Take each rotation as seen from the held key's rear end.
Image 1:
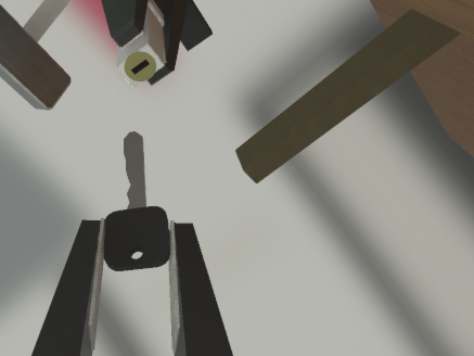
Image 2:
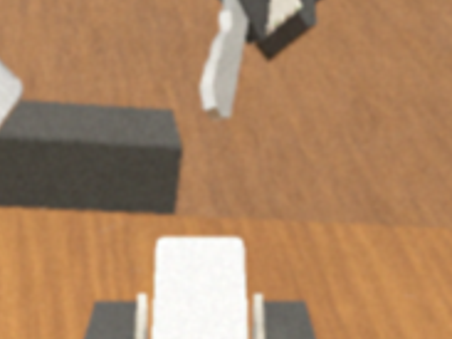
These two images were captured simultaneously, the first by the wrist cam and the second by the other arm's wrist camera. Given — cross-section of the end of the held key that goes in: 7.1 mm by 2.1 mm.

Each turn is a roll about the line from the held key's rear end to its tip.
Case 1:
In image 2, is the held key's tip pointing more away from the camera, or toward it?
toward

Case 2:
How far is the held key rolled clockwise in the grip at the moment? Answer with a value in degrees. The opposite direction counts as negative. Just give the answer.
-11.6

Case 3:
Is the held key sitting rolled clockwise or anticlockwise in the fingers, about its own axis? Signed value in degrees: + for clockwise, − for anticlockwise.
-11.6
